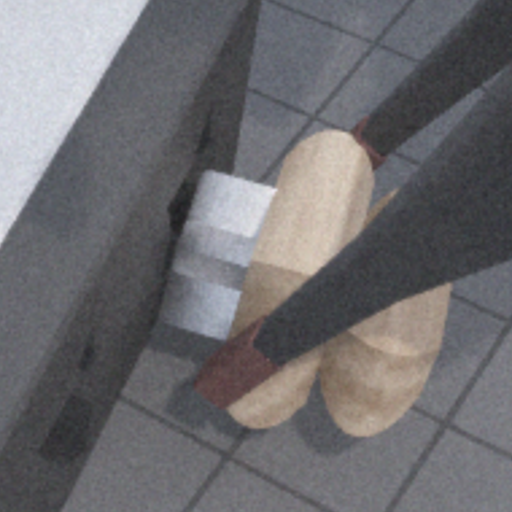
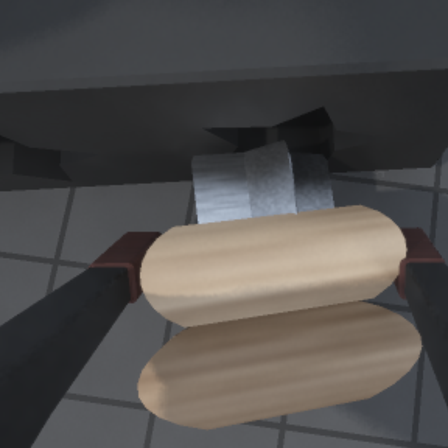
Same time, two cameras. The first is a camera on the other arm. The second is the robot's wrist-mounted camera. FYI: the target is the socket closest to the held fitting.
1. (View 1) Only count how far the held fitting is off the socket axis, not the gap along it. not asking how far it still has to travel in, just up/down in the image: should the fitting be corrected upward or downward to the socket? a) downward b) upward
b

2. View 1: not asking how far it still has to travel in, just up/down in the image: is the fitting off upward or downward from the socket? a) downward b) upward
a

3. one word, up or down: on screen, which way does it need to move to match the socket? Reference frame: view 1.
up

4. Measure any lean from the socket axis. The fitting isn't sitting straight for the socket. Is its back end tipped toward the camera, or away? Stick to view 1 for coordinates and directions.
Away

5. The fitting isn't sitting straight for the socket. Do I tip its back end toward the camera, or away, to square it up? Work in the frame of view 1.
Toward

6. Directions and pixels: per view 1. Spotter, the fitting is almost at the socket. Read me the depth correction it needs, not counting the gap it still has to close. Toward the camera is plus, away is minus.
-1.7 mm
